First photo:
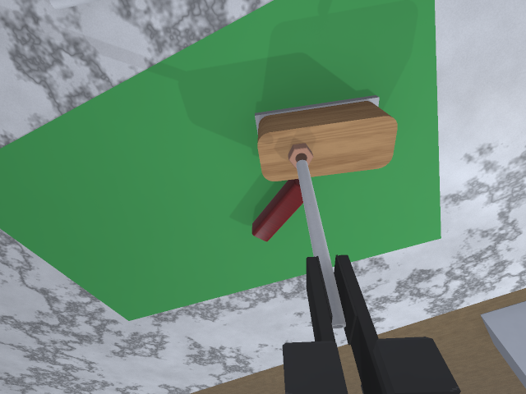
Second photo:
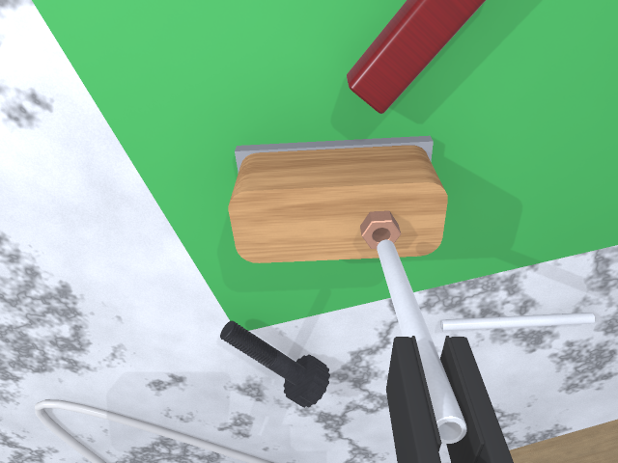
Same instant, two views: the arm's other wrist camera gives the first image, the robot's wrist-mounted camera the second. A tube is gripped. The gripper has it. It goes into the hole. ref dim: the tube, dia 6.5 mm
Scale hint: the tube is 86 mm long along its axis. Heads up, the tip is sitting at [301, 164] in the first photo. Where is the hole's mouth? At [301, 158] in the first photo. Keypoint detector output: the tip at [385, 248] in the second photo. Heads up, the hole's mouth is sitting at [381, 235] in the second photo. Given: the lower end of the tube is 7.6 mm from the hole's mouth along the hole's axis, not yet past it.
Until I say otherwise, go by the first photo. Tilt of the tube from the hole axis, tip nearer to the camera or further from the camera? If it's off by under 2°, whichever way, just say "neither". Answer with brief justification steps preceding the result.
If it were straight, the tube would be seen about 29° from end-on
It's seen about 43° from end-on
Its back end leans 43 - 29 = 14° further from the camera, so its tip points nearer to the camera
So: Nearer

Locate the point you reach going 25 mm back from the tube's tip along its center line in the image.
[308, 196]

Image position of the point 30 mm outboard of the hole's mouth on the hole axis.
[308, 185]

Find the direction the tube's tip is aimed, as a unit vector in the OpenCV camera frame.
[-0.04, -0.75, 0.66]

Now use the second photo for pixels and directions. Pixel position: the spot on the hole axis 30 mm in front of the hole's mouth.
[393, 289]

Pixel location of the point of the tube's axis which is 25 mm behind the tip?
[396, 279]

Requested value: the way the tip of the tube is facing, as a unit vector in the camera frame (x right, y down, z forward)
[0.02, -0.36, 0.93]

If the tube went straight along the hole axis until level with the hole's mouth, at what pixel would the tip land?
[383, 236]

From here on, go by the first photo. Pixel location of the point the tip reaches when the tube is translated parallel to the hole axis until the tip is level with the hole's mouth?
[300, 158]

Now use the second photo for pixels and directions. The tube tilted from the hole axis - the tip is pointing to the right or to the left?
Left

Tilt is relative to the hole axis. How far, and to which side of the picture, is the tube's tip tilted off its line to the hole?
3° to the left
